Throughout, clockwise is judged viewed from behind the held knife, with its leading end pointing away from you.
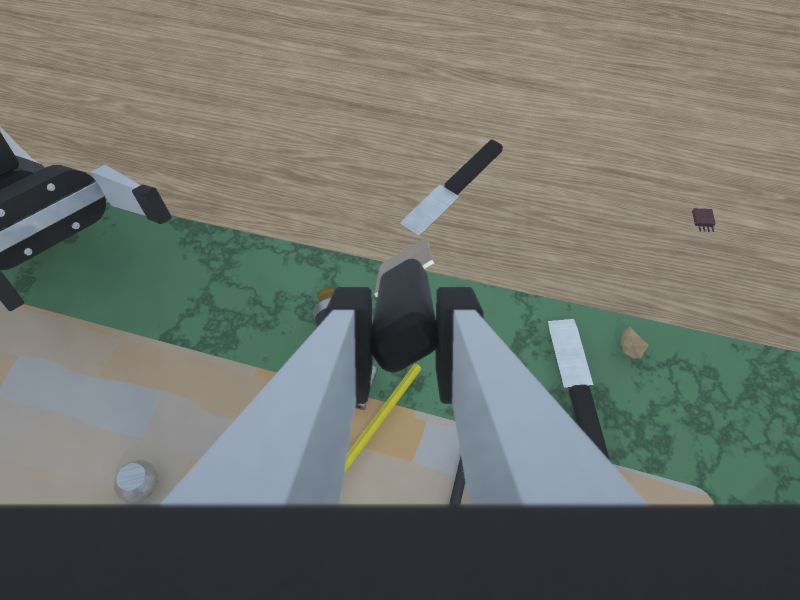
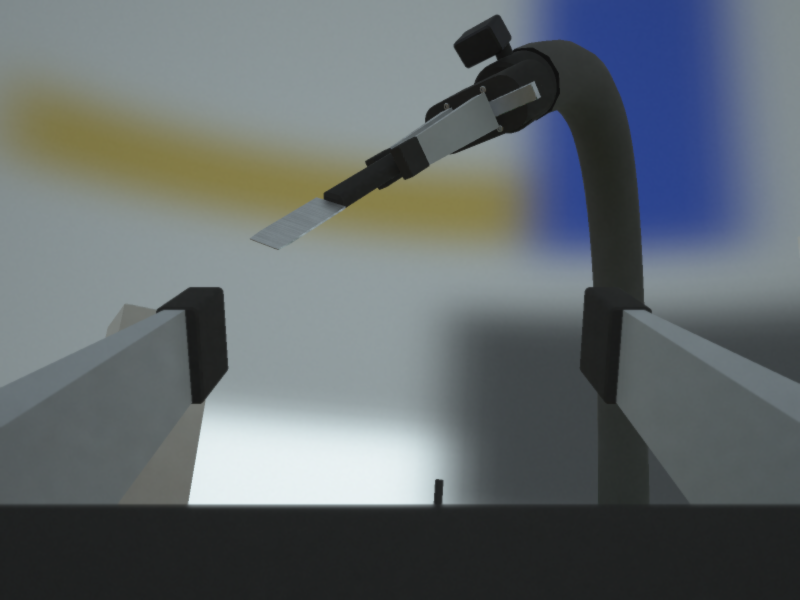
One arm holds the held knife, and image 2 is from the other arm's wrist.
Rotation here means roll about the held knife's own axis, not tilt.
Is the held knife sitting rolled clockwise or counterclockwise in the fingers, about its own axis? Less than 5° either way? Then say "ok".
counterclockwise
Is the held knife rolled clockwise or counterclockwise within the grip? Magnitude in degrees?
counterclockwise, 31°
